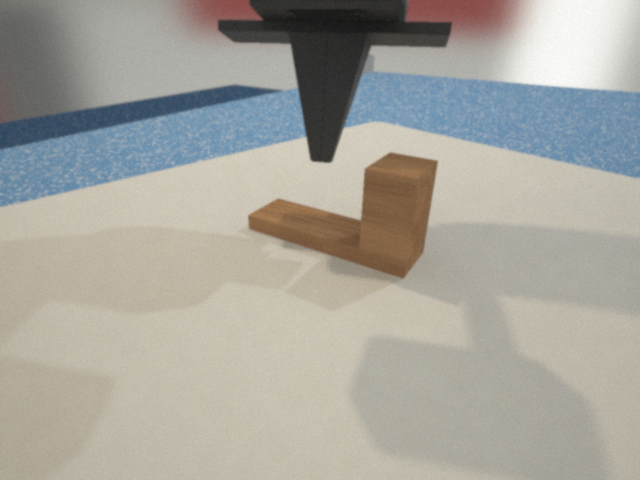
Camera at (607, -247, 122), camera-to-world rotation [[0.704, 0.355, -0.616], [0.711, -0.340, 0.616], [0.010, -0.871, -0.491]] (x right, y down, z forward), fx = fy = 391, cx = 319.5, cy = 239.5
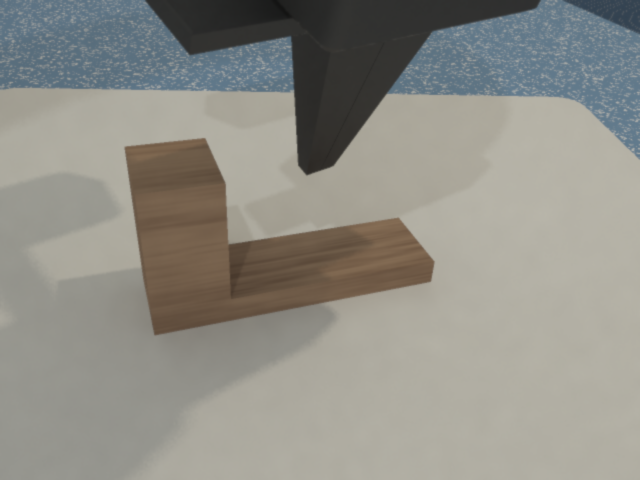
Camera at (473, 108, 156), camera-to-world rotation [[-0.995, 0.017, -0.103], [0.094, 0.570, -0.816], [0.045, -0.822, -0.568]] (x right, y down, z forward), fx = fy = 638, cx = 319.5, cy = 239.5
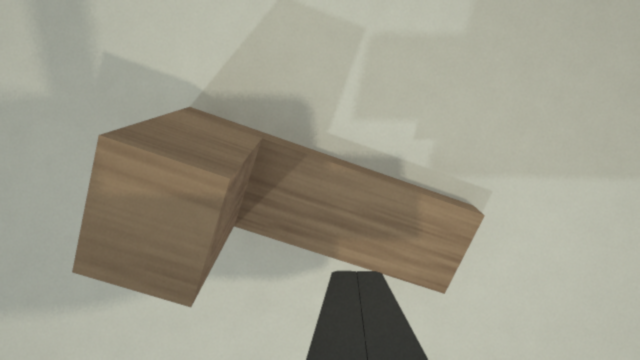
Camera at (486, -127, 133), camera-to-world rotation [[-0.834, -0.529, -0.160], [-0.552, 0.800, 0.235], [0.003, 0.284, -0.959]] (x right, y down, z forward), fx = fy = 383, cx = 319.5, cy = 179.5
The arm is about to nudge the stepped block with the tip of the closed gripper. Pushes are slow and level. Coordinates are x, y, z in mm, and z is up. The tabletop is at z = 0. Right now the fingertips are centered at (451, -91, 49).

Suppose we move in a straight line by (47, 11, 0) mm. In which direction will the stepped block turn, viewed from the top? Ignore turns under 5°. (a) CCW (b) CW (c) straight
c

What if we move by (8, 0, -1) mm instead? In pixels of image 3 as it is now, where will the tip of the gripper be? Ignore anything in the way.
(326, 258)

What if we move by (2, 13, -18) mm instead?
(319, 274)

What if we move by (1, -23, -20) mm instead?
(393, 175)

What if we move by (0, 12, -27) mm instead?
(328, 259)

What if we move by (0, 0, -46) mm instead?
(343, 209)
